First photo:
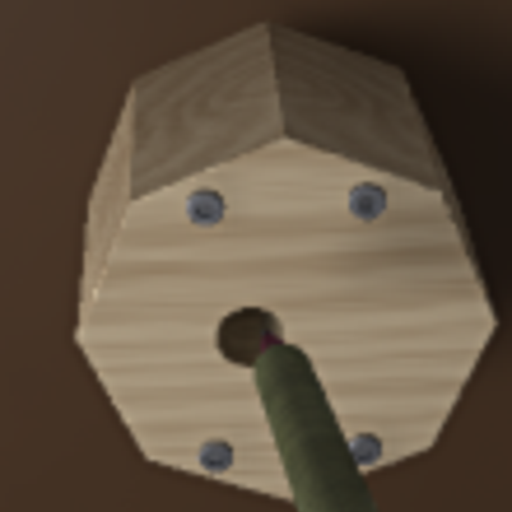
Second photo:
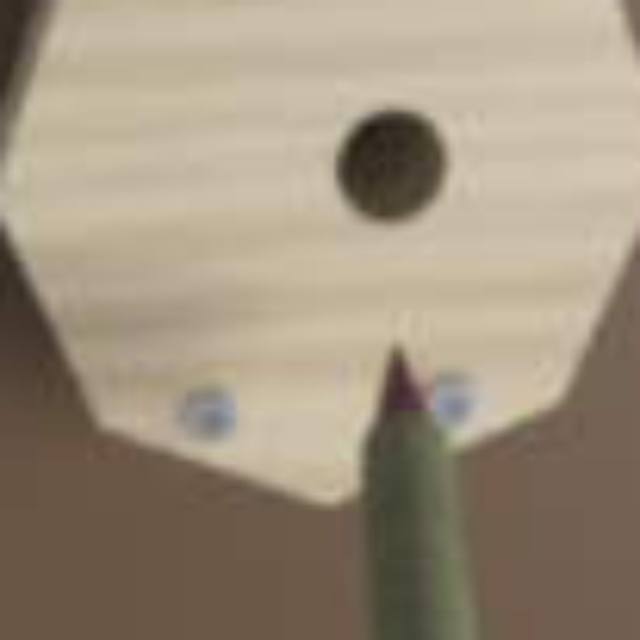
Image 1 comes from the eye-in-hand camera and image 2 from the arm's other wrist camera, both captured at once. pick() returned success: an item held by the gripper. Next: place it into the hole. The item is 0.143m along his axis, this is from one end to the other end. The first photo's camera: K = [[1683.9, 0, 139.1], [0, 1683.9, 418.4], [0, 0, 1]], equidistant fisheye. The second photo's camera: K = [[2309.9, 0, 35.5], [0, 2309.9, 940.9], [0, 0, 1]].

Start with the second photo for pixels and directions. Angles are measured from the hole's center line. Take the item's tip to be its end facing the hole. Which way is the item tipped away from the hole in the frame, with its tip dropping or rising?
rising
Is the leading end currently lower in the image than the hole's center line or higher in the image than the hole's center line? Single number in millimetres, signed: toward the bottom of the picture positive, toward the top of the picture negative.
13
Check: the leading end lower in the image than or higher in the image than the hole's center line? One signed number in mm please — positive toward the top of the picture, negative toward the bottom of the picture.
-13
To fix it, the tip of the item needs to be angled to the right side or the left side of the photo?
It needs to be angled to the left side.
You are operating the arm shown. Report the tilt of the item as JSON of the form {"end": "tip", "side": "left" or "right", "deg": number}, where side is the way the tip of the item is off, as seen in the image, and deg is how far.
{"end": "tip", "side": "right", "deg": 3}
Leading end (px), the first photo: (266, 331)
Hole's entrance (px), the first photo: (250, 337)
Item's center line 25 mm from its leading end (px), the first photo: (289, 387)
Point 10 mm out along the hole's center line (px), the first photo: (252, 371)
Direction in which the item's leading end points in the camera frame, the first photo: [-0.05, -0.34, 0.94]
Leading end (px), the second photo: (395, 348)
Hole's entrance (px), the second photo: (391, 167)
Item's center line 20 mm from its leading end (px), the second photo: (406, 460)
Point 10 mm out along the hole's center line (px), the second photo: (404, 187)
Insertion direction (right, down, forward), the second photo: [0.01, -0.48, 0.88]
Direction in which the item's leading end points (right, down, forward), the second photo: [0.07, -0.68, 0.73]
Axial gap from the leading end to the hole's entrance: 20 mm
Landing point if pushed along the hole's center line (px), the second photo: (371, 298)
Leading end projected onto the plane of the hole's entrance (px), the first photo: (260, 266)
